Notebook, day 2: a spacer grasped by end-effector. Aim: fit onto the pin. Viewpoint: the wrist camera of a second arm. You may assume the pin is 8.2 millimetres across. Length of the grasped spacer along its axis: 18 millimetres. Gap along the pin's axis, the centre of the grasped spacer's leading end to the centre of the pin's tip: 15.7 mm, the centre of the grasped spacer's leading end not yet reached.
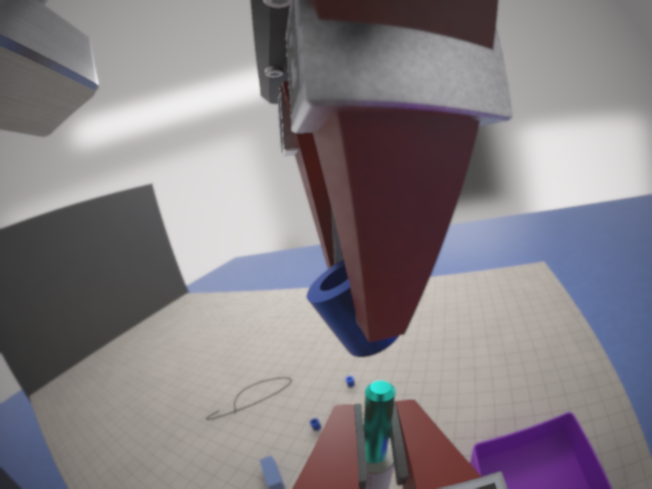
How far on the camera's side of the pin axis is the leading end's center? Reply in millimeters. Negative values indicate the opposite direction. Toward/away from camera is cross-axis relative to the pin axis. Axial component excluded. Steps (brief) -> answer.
Leading end at (375, 332), pin at (380, 386)
Gap along the axis ≈ 15.7 mm
Pushed straight on, it lands at (373, 380)
Its miss has a component of 5.7 px farther from the camera
Scale that way ≈ 2.47 px/mm
Offset = 5.7 / 2.47 = 2.3 mm
=> -2.3

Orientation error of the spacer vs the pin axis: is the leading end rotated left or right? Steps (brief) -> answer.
Leading end at (375, 332)
10 mm back along its center line: (354, 302)
If it were straight, that would be at (376, 294)
The difference has a component of 21.0 px left
At about 4.42 px/mm, that's 21.0 / 4.42 = 4.8 mm
Its tail end leans asin(4.8 / 10) = 29° that way, so its leading end points right
=> Right

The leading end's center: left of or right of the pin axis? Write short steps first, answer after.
Leading end at (375, 332), pin at (380, 386)
Gap along the axis ≈ 15.7 mm
Pushed straight on, it lands at (373, 380)
Its miss has a component of 7.2 px left
Scale that way ≈ 3.79 px/mm
Offset = 7.2 / 3.79 = 1.9 mm
=> Left

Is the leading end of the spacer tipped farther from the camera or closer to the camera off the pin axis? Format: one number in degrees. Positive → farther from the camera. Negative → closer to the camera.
+9
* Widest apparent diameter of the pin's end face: 20 px
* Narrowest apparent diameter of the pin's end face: 13 px
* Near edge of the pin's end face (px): (380, 393)
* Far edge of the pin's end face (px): (380, 380)
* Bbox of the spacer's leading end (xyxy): [346, 309, 405, 358]
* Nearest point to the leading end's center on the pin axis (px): (383, 337)
